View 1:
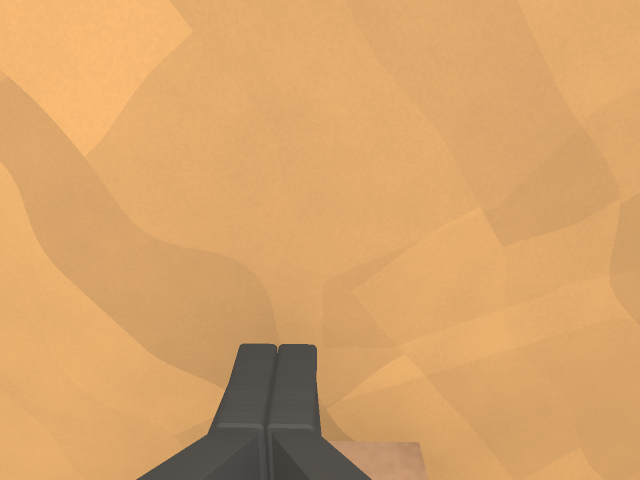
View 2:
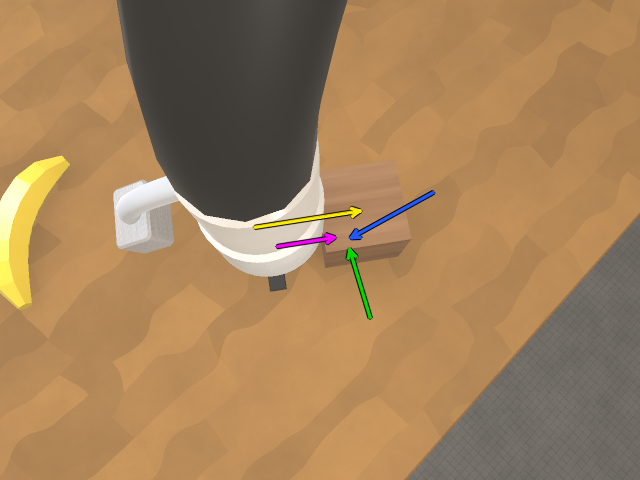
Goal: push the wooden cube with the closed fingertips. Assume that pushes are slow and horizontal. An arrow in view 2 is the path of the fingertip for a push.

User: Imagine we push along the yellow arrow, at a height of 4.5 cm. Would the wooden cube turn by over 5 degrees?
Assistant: No.
